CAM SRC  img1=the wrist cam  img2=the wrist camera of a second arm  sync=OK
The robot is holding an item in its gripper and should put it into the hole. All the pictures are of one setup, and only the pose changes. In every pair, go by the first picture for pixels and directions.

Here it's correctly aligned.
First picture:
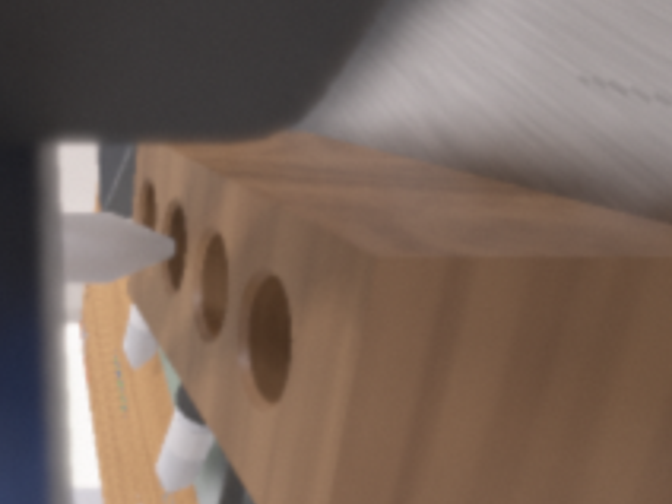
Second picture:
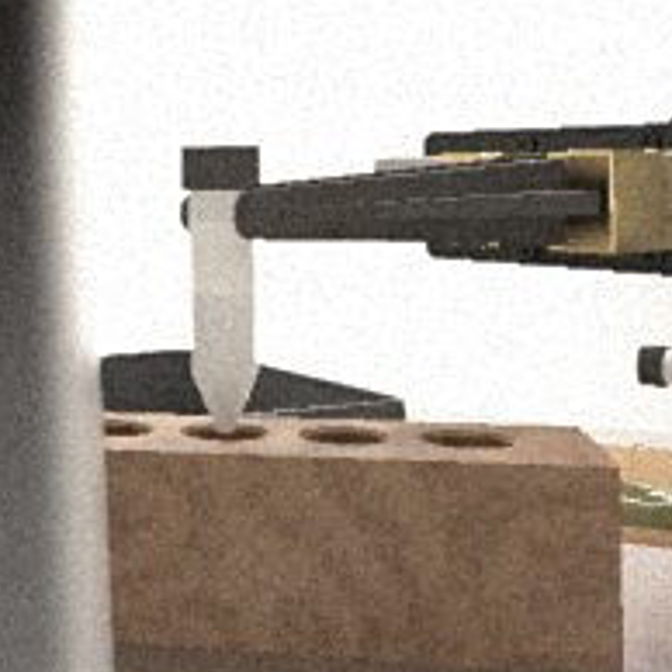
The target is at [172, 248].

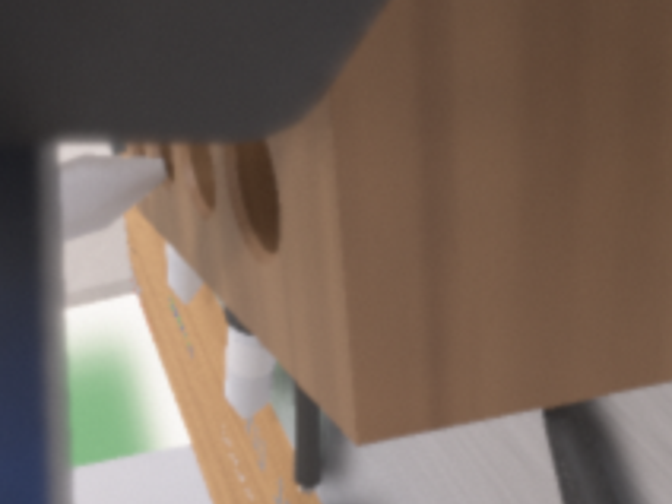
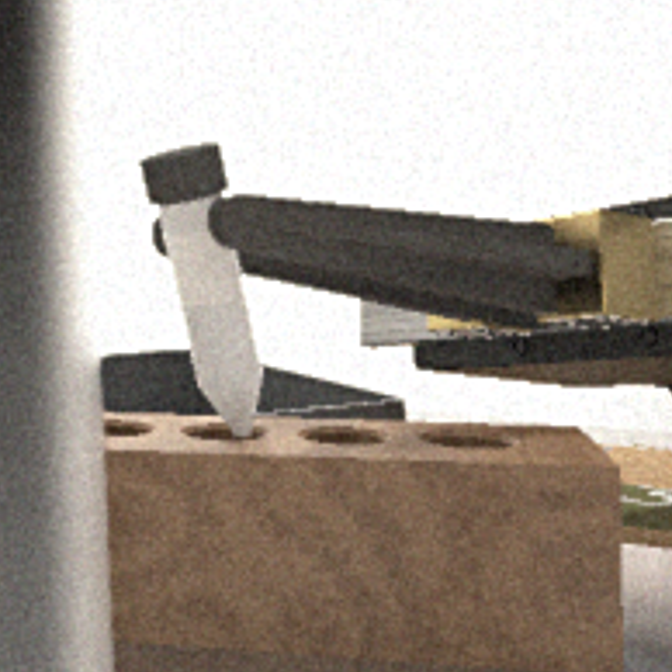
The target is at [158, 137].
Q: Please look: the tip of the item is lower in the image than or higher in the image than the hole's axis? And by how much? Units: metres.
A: Lower, 0.0051 m
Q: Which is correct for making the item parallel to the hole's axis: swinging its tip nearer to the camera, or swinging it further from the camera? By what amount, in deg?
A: Further, 12.1°

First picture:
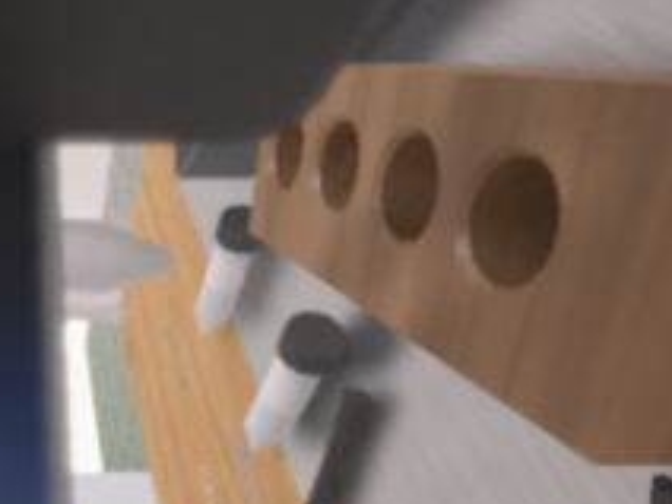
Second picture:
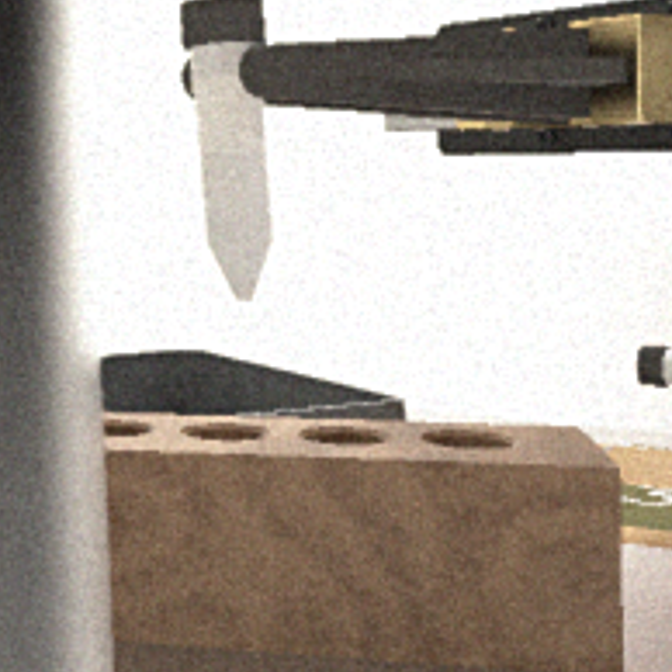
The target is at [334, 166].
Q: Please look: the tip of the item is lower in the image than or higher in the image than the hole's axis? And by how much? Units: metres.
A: Lower, 0.0169 m
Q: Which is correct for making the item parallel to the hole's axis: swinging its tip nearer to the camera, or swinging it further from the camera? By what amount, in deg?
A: Further, 2.9°

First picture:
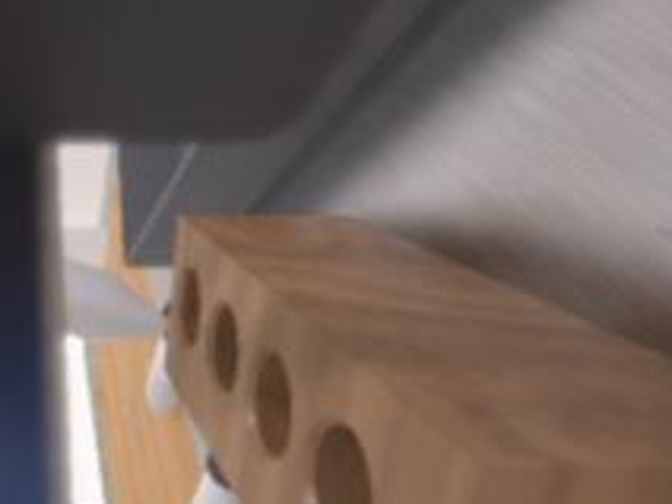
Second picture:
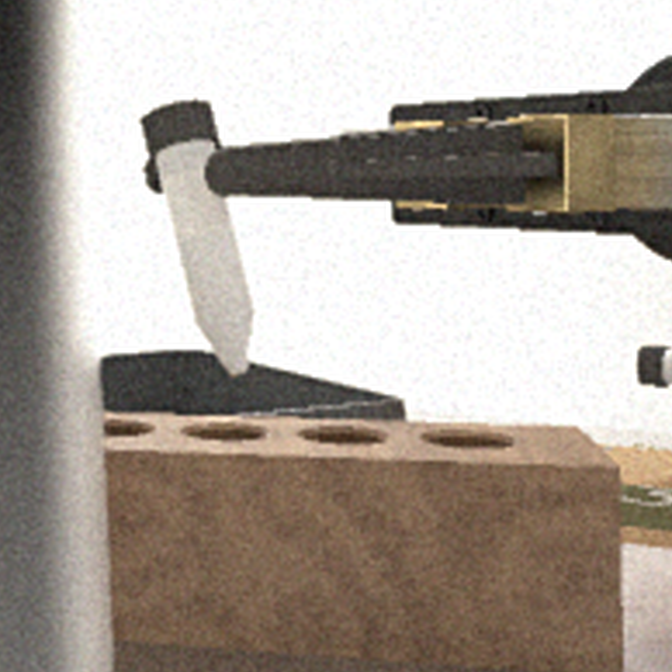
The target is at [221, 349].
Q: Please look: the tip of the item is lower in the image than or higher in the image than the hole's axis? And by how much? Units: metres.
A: Higher, 0.0037 m
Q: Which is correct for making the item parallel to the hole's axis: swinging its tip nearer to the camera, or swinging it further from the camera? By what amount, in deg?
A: Further, 7.2°

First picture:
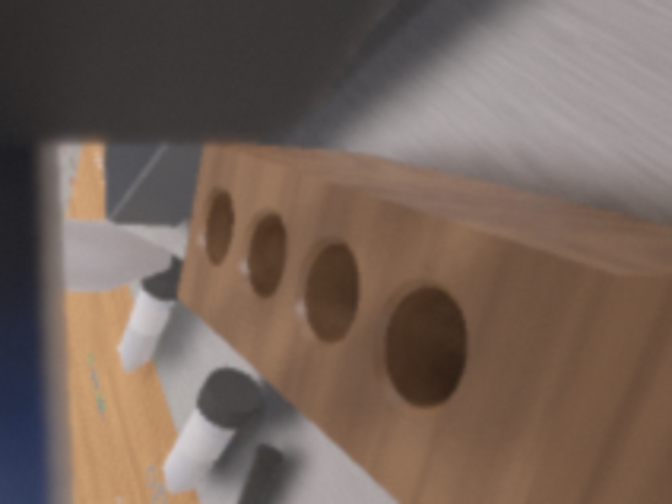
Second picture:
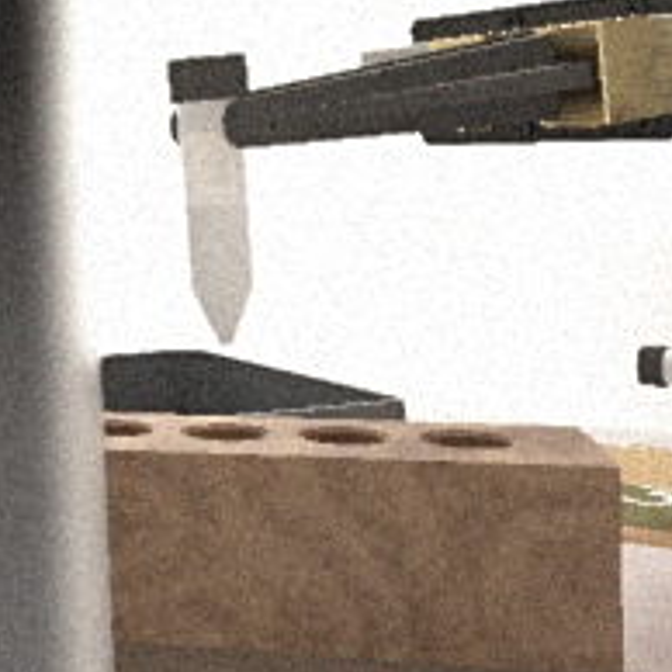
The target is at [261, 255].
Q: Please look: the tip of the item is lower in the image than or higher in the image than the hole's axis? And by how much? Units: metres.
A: Lower, 0.0017 m
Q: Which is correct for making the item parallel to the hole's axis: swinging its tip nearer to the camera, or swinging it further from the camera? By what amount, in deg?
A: Further, 2.9°

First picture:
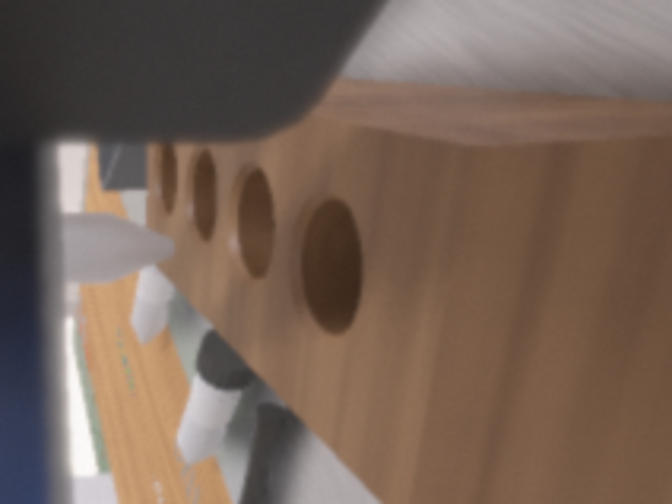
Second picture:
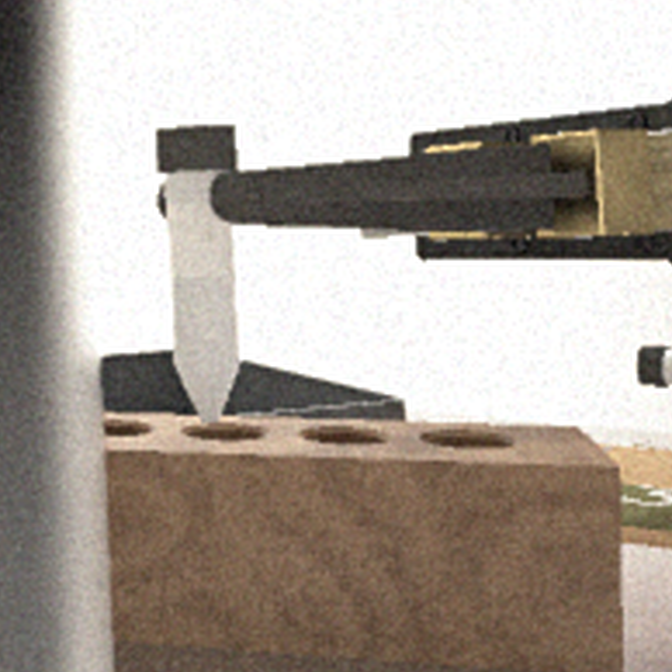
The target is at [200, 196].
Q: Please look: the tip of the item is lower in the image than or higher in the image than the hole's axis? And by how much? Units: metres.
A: Lower, 0.0089 m
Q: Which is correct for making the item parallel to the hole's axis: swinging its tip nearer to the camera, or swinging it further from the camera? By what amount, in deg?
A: Further, 1.3°
